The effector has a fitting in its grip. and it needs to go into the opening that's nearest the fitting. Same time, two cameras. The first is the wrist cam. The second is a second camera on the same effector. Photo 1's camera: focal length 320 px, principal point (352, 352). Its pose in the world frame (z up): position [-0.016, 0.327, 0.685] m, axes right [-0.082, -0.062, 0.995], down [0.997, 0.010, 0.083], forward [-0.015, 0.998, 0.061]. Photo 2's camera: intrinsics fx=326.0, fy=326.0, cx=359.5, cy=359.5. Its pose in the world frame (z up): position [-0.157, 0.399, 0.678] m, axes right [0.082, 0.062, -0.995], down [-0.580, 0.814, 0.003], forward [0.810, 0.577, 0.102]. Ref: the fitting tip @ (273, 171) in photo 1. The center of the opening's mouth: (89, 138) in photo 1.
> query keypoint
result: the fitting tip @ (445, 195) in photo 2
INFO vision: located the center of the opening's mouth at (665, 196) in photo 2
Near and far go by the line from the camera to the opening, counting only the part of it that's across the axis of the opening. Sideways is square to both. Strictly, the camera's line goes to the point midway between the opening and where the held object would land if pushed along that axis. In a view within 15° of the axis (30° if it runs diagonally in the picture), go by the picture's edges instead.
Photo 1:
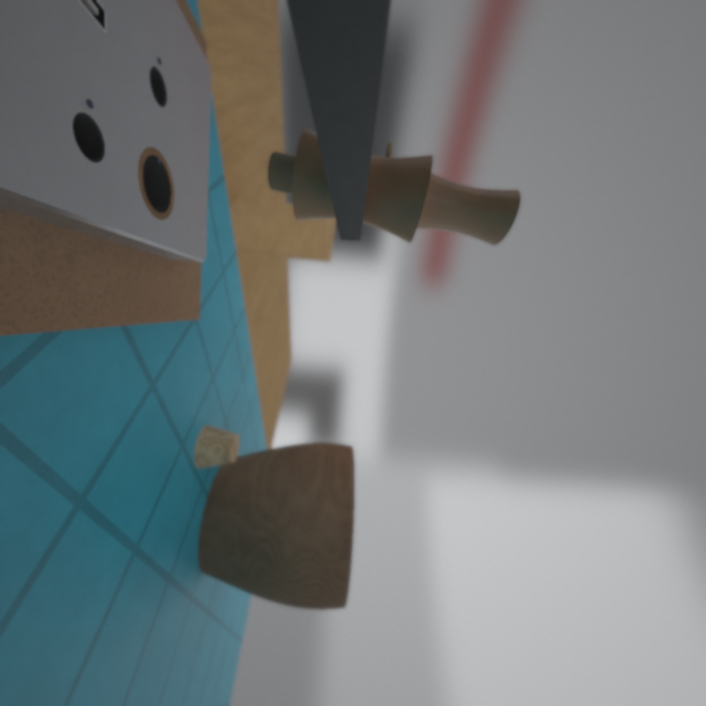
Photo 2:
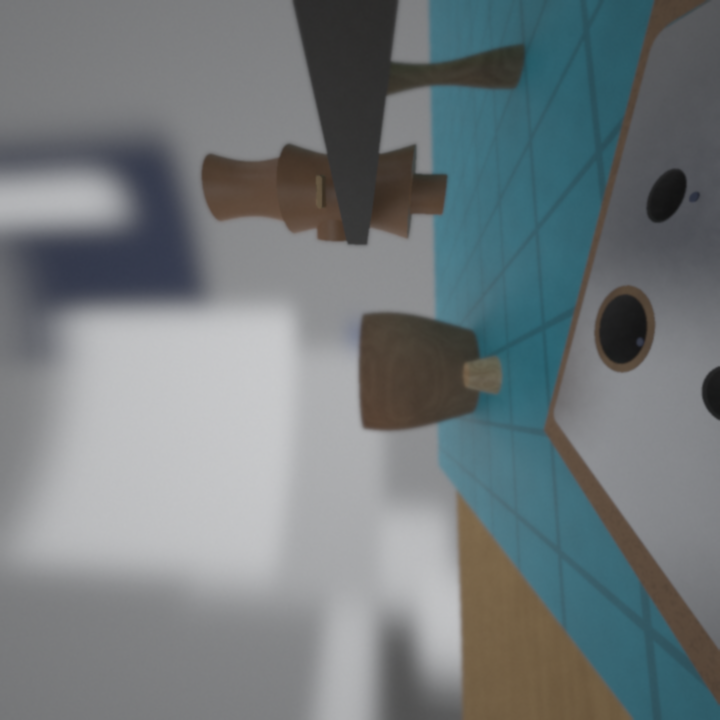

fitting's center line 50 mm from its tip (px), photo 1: (455, 208)
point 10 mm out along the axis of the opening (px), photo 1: (128, 143)
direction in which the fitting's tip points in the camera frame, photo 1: [-0.98, -0.20, 0.00]
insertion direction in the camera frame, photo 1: [-0.99, -0.08, -0.06]
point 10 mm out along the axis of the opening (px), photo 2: (618, 198)
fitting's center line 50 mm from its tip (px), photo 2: (260, 190)
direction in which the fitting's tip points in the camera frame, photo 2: [0.98, 0.11, -0.17]
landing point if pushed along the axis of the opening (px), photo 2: (657, 183)
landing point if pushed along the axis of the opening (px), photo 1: (82, 149)

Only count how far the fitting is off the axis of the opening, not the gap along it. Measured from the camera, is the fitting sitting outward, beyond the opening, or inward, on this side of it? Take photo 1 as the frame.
Inward

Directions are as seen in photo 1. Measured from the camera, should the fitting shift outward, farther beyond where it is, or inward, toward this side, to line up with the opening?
Outward

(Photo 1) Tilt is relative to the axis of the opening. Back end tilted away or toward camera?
toward

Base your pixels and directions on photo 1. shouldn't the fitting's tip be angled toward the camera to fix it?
yes

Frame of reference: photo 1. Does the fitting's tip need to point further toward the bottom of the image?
Yes

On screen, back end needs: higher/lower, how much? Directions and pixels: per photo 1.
Higher, 4°

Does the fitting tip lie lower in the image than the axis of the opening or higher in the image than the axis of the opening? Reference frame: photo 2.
higher
